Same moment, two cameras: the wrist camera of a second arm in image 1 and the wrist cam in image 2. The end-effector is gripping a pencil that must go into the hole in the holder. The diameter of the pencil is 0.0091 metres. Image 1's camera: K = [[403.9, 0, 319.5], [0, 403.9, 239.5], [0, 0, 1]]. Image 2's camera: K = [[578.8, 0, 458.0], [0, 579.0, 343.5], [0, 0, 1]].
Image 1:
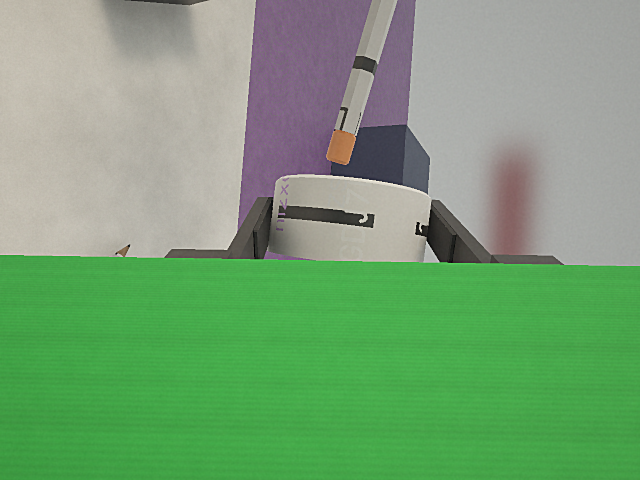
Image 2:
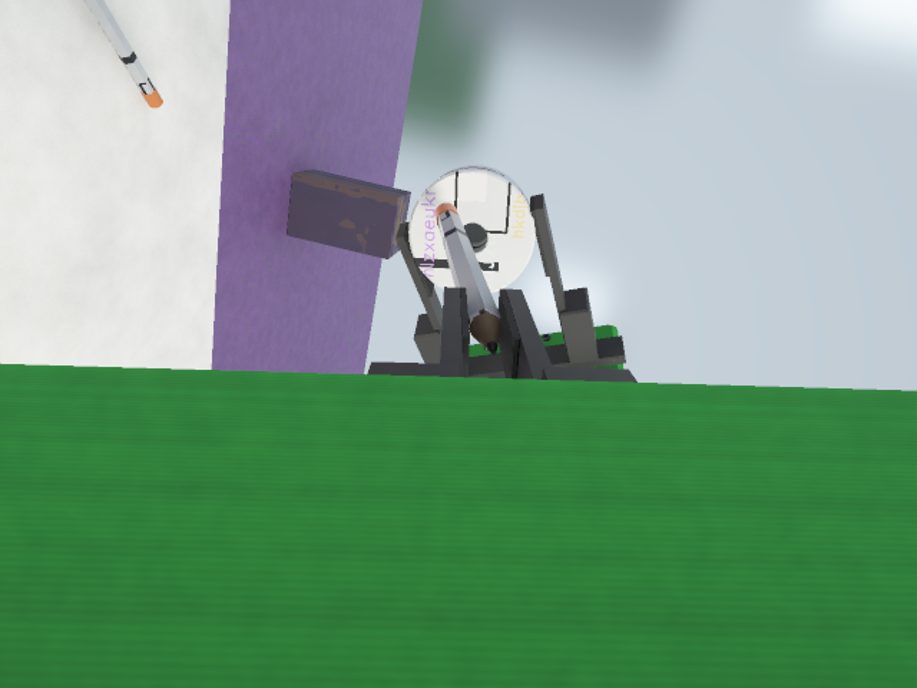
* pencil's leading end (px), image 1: (336, 162)
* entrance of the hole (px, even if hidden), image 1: (353, 189)
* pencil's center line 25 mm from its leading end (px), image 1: (355, 97)
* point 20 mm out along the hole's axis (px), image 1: (360, 132)
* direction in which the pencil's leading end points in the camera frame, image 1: [-0.28, 0.94, 0.16]
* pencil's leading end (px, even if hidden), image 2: (445, 213)
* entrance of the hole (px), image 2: (472, 238)
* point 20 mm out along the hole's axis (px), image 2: (469, 248)
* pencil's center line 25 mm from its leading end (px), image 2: (452, 231)
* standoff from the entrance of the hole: 11.3 mm
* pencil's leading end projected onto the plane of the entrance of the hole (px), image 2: (448, 209)
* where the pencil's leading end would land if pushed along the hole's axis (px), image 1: (332, 191)

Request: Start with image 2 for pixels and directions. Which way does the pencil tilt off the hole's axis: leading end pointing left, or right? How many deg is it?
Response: left, 11°

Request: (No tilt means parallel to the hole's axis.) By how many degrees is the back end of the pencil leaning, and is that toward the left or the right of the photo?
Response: 11°, toward the right.

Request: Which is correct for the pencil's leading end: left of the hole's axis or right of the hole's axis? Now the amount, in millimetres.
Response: left, 10.1 mm

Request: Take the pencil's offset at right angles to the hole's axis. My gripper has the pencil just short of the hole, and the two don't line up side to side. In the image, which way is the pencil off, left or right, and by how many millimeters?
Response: Left, 10.1 mm

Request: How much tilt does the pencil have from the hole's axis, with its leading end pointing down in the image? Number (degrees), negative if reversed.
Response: -7

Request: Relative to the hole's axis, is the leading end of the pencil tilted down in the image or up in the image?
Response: up

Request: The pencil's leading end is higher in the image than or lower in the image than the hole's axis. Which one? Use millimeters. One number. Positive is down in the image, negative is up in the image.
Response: -12.1
